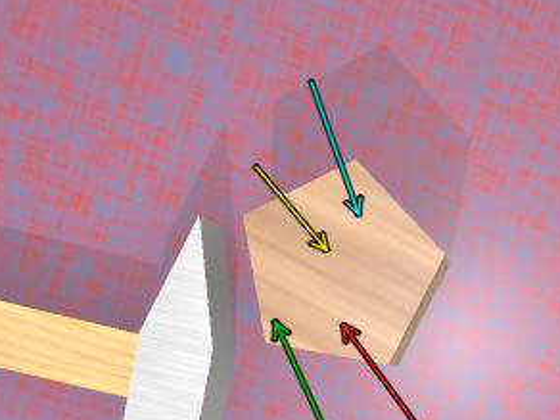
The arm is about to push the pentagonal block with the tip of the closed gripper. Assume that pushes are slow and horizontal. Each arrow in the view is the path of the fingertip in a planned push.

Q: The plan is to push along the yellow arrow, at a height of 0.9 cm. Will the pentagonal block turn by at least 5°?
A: No
